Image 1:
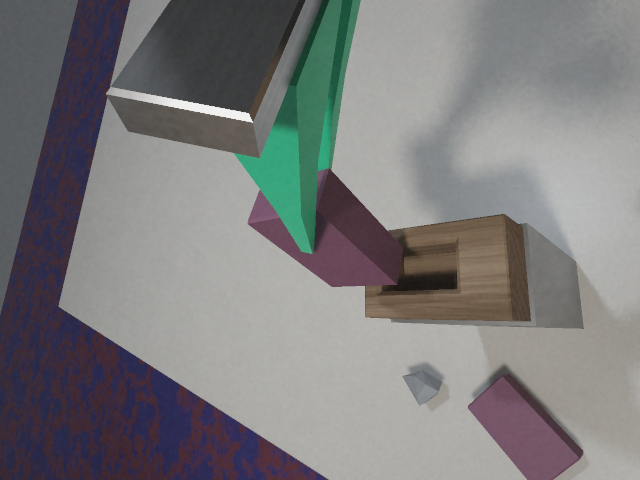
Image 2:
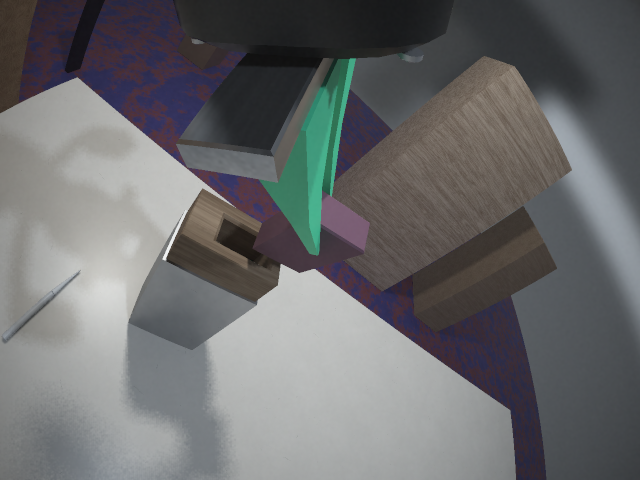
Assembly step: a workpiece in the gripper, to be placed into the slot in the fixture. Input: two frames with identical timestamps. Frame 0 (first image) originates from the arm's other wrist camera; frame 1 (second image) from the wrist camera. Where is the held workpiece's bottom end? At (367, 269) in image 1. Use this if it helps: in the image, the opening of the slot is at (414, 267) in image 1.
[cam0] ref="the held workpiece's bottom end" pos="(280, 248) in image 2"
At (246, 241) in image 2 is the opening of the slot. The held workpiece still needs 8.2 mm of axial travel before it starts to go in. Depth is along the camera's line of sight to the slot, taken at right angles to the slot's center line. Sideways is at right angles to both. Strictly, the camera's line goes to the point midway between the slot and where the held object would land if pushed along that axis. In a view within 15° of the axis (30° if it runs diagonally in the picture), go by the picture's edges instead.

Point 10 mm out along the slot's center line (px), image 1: (403, 264)
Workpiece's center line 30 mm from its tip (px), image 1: (329, 235)
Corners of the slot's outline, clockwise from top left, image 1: (379, 249), (453, 241), (455, 288), (379, 291)
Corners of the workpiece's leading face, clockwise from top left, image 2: (262, 225), (304, 249), (297, 271), (253, 248)
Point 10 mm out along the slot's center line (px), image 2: (255, 232)
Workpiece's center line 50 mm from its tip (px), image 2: (331, 225)
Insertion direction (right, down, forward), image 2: [-0.65, 0.51, 0.57]
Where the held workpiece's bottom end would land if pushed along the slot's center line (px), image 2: (272, 255)
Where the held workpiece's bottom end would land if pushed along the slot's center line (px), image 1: (377, 271)

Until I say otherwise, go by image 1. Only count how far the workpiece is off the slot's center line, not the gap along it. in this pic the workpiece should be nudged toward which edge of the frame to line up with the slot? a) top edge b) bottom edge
a

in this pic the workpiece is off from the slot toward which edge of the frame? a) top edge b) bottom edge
b

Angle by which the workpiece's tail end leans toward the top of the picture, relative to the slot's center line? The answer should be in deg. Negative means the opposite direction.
19

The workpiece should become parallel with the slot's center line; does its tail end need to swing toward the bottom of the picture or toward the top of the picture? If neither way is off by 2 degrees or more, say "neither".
Down

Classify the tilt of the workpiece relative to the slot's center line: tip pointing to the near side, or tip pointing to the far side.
Near side

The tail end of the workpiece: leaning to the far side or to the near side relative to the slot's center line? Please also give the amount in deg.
Far side, 4 degrees

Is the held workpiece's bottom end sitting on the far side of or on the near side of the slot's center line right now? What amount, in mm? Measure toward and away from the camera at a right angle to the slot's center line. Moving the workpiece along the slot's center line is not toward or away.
Far side, 18.1 mm

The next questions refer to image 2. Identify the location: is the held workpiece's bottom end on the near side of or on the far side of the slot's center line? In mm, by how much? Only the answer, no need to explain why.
Far side, 8.6 mm

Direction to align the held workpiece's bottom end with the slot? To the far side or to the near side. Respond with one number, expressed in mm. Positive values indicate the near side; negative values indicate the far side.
8.6

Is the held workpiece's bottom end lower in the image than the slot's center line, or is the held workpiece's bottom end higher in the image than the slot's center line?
Lower
